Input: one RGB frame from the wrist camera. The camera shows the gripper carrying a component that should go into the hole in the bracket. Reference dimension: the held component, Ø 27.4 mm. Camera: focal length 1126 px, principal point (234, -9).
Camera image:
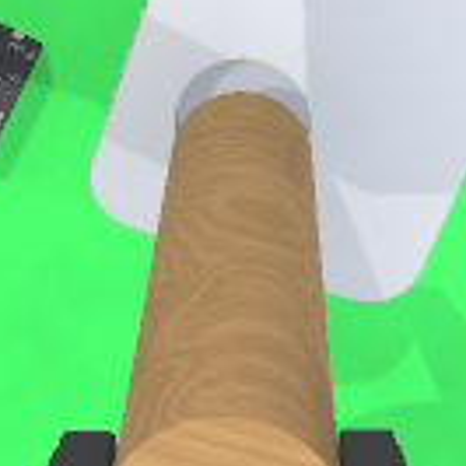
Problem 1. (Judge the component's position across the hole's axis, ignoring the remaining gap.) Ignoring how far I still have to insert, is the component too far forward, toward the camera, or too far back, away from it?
It's too far back.

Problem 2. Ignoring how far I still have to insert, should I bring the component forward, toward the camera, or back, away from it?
I should bring it forward.
